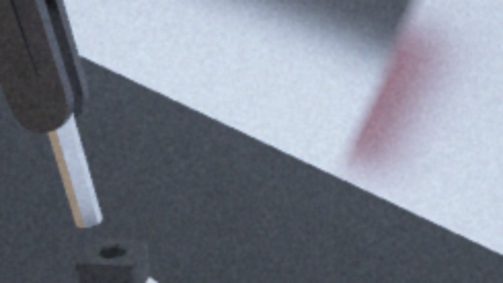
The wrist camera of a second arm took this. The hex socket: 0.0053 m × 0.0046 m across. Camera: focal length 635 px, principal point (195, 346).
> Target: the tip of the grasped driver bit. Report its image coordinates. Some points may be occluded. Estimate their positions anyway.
(90, 224)

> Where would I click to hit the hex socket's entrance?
(112, 251)

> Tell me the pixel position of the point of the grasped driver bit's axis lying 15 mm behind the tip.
(65, 139)

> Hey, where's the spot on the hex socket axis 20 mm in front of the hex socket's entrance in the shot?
(100, 127)

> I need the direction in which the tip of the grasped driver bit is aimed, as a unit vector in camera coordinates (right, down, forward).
[0.19, 0.83, 0.52]

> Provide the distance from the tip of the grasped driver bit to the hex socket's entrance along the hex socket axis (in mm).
1 mm

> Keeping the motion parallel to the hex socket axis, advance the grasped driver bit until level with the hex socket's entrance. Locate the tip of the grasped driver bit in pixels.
(90, 231)

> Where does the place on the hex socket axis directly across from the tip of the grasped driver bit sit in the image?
(111, 243)

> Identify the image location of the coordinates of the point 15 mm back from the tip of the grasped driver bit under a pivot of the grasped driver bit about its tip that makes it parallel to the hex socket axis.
(80, 137)

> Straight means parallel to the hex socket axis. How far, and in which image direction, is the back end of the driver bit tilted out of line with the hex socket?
9° to the left

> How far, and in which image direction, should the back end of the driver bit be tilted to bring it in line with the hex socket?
9° to the right

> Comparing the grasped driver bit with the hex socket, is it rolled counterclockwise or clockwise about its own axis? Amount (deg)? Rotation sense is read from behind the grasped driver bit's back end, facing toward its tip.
Unclear from this view: probably between 4° clockwise and 32° counterclockwise. A closer look or another angle would help.

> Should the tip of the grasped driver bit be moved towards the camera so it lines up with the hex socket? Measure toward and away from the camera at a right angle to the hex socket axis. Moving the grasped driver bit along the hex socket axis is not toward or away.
yes
